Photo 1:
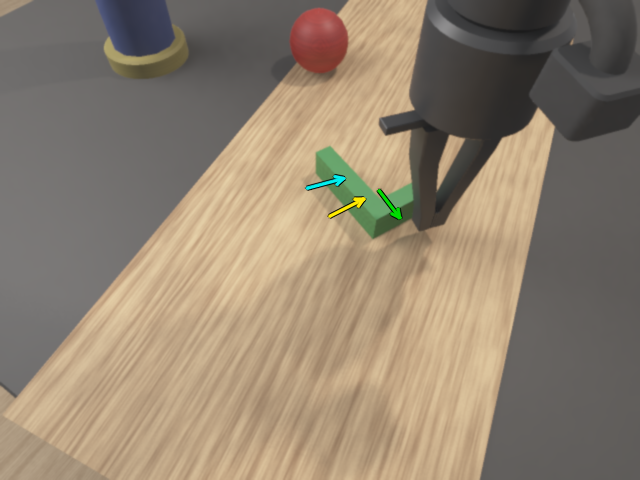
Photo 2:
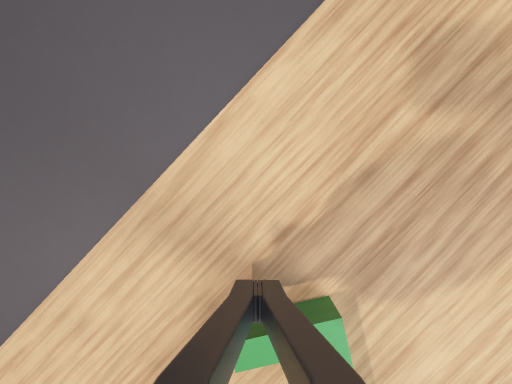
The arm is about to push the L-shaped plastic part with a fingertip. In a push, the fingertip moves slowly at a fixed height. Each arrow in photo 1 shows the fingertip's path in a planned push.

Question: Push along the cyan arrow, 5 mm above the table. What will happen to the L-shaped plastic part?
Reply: It slides, and turns clockwise by about 30° (seen from above).
